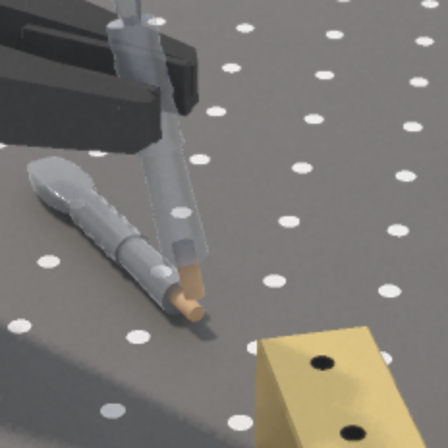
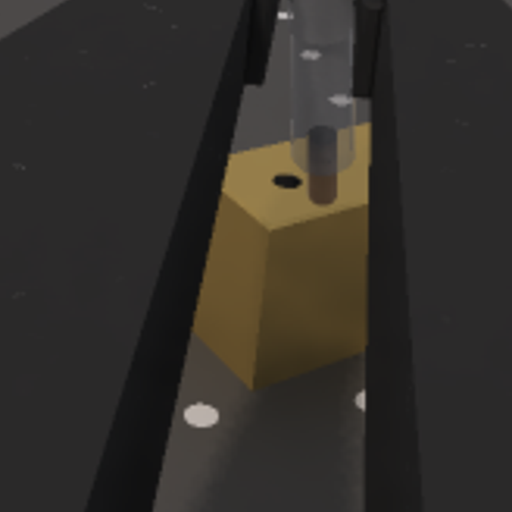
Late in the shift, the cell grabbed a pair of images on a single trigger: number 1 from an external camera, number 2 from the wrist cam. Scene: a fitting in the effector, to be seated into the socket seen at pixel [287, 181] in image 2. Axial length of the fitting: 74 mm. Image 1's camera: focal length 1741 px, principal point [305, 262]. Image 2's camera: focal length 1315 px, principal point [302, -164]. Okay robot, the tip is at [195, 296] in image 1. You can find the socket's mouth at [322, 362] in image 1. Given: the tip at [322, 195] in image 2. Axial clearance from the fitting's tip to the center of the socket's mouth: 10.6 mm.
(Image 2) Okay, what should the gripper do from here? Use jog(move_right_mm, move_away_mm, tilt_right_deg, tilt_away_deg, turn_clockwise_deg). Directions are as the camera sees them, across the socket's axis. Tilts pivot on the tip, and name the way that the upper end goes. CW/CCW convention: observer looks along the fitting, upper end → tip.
jog(-5.3, 23.2, 5, 16, 0)
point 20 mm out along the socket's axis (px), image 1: [325, 270]
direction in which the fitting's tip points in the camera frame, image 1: [0.19, 0.92, 0.35]
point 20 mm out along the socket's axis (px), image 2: [300, 58]
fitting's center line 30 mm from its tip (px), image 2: [322, 12]
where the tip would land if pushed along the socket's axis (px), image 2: [314, 267]
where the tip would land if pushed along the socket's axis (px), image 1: [195, 344]

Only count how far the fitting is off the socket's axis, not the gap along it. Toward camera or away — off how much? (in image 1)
5.4 mm away from the camera.

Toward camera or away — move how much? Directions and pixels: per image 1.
5.4 mm toward the camera.
